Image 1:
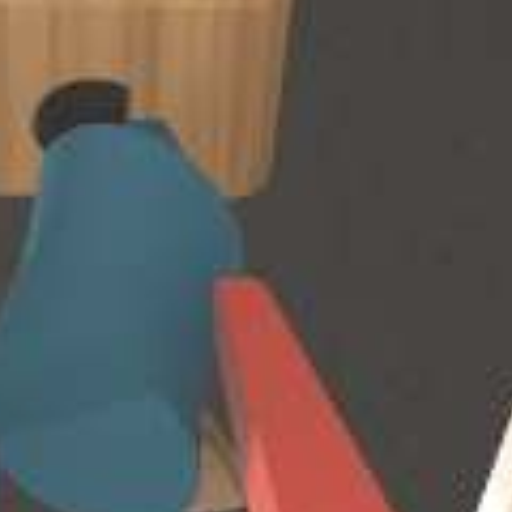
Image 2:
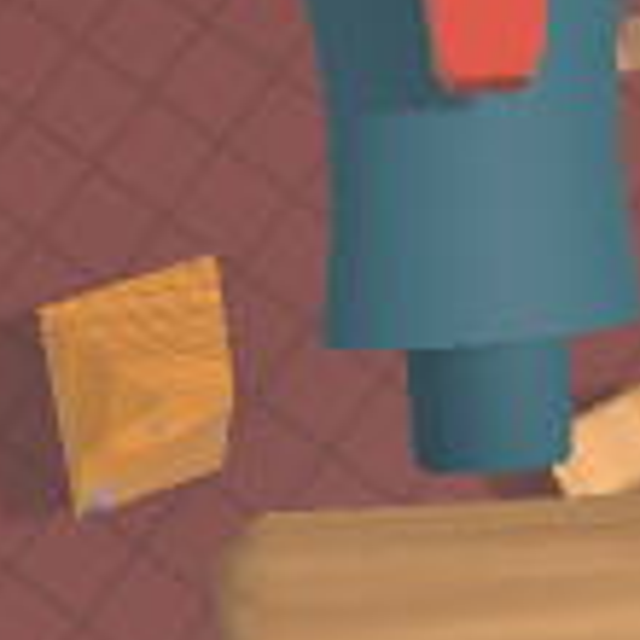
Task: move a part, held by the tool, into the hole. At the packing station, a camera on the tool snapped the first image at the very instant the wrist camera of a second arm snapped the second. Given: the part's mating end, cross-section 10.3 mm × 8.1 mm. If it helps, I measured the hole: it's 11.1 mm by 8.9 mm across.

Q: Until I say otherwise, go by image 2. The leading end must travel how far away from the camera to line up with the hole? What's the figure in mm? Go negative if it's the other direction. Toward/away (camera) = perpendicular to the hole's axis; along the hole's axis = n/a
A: -6

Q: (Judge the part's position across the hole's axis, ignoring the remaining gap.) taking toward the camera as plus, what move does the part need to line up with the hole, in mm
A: +6 mm

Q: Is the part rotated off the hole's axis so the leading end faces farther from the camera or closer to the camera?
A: farther

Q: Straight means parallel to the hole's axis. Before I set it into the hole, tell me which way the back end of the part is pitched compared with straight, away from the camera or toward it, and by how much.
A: Toward the camera by 11.8°

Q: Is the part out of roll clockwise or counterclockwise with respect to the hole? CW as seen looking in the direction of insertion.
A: counterclockwise
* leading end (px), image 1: [157, 160]
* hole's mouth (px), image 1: [92, 126]
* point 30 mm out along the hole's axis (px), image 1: [91, 382]
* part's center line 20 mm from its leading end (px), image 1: [114, 318]
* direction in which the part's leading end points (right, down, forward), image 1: [0.23, -0.62, 0.75]
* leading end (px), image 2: [493, 460]
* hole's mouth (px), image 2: [479, 503]
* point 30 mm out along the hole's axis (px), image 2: [451, 8]
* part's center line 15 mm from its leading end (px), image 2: [480, 222]
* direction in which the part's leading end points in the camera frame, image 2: [0.06, 0.97, 0.23]
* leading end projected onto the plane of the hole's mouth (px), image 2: [495, 503]
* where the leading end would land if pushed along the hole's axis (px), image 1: [156, 140]
